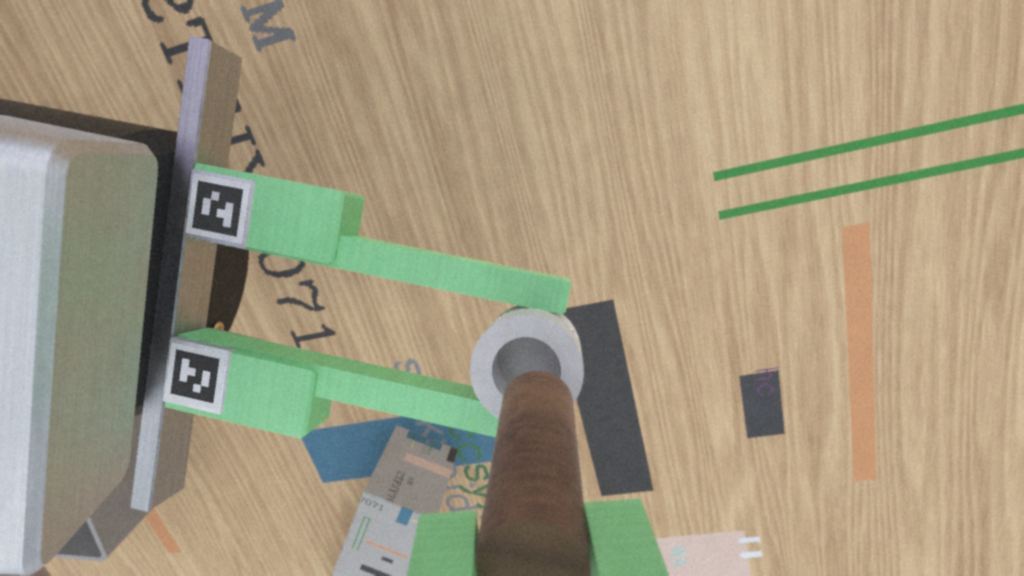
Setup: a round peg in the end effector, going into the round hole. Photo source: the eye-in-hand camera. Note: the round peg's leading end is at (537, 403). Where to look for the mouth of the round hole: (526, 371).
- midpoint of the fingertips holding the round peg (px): (532, 535)
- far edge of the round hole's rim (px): (519, 404)
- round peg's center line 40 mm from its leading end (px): (533, 524)
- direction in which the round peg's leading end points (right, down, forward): [0.06, -0.24, 0.97]
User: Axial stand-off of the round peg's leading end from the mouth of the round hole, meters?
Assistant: Can't tell exactly from nearly end-on: probably 0.0000 to 0.0140 m. A look from the side would help.
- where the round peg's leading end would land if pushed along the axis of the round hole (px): (539, 395)
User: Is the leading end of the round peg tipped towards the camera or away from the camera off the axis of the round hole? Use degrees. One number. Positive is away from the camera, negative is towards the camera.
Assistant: -8
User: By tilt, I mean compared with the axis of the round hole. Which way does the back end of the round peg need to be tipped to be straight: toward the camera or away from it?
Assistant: The back end needs to be tipped toward the camera.
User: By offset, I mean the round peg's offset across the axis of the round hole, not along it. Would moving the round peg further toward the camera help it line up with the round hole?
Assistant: Yes
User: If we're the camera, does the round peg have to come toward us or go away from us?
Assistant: toward us
